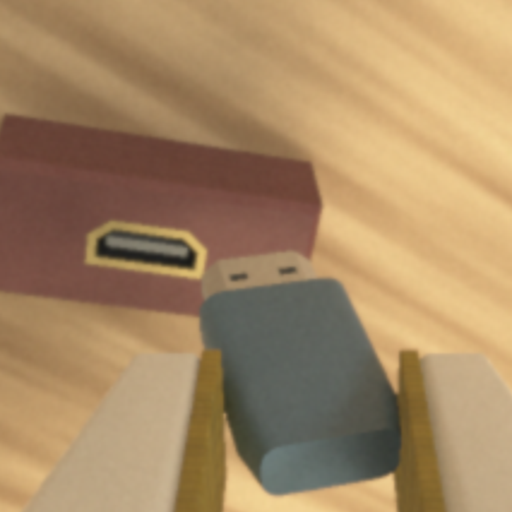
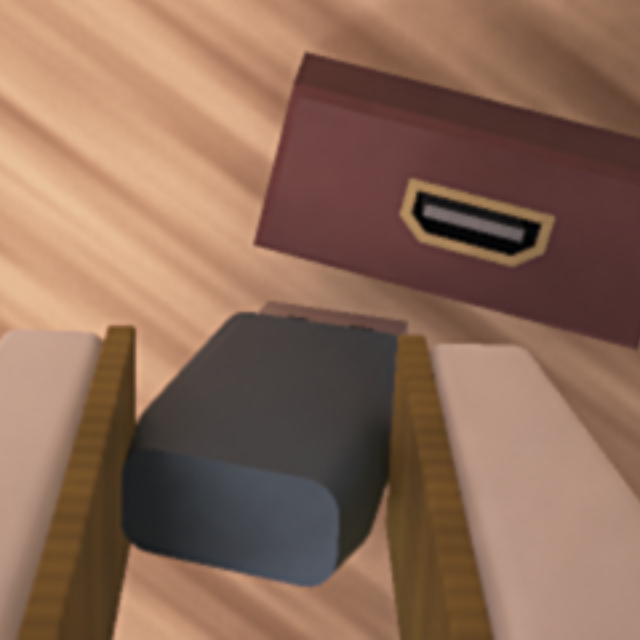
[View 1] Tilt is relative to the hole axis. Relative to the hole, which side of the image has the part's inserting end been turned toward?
Left
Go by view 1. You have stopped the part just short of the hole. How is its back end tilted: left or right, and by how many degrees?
Right, 9°
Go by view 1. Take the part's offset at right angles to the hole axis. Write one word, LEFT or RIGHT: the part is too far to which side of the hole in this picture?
RIGHT
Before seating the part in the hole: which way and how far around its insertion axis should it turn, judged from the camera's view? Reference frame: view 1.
clockwise 11°
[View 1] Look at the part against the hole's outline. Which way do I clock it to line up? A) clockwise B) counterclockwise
A
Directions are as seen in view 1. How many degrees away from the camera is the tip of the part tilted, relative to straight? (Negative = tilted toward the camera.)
-7°
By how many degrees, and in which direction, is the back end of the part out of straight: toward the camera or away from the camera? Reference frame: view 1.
7°, away from the camera
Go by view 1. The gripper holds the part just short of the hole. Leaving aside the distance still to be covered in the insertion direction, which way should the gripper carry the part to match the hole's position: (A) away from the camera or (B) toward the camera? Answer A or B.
A
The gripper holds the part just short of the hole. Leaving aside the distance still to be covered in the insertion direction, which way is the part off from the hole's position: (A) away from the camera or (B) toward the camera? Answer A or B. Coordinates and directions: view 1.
B
